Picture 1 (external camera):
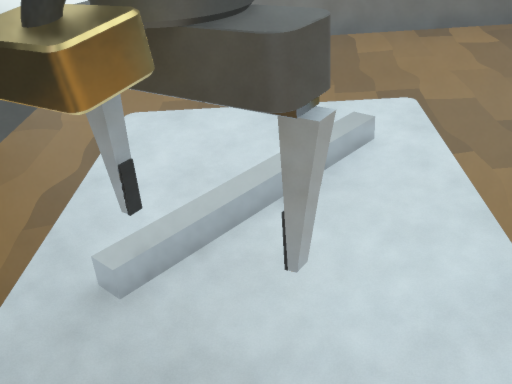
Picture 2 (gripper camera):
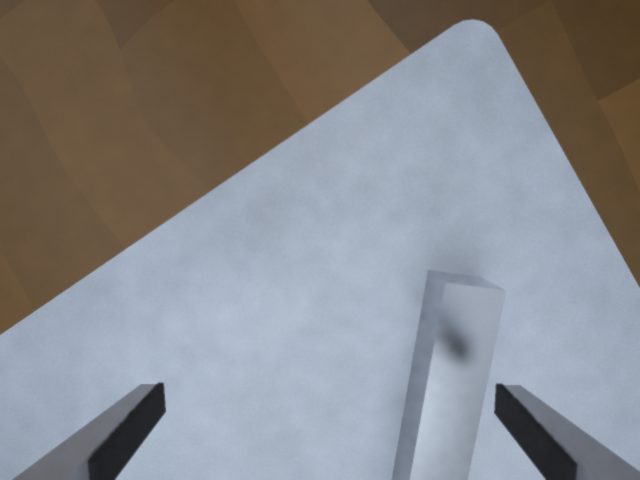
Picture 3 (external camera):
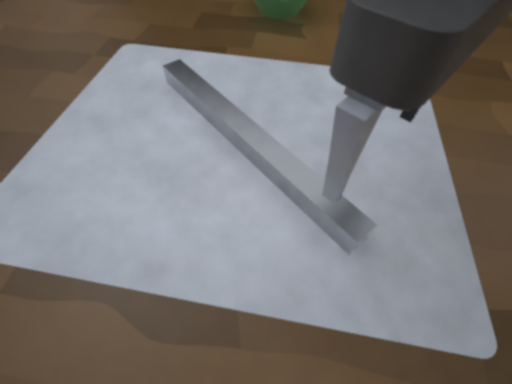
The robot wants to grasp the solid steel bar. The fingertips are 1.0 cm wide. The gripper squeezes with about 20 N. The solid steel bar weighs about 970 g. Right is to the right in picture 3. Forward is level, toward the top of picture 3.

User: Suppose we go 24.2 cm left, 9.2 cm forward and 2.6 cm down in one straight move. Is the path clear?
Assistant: No
